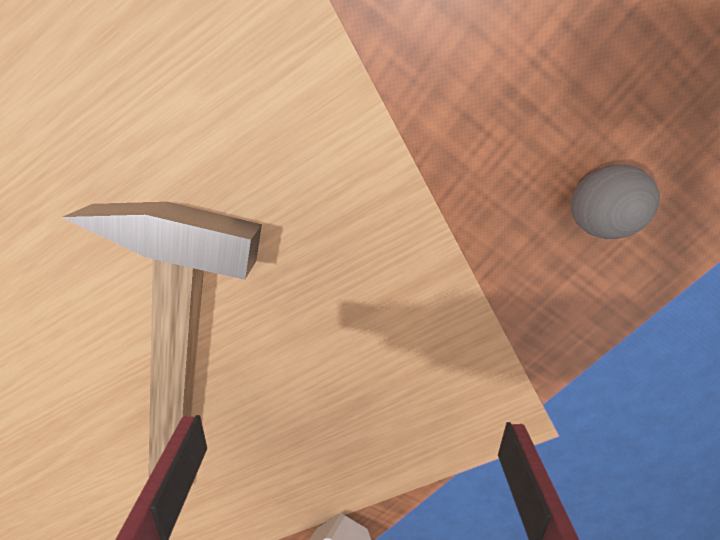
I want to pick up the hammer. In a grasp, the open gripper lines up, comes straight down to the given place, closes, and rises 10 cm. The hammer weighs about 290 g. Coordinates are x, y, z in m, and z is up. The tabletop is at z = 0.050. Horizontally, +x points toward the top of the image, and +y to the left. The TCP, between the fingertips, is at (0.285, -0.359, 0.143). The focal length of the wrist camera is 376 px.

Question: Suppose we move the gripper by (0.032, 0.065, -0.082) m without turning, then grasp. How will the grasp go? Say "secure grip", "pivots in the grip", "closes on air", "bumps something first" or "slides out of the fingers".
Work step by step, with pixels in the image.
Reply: Open fingertips: (128, 255) and (333, 261)
Their height above the table: 0.010 m
Way in: clear.
The fingers overlap it by 0.012 m from their tips.
Width at the pads: 0.051 m
Once gripped, the pads press on it about 10° from head-on.
Weight: about 290 g
Center of mass: (183, 260), 0.010 m horizontally from the middle of where it's gripped
The pads can hold that.
Answer: secure grip

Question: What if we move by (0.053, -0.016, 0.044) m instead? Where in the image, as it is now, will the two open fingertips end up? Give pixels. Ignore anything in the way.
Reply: (150, 423) and (710, 436)
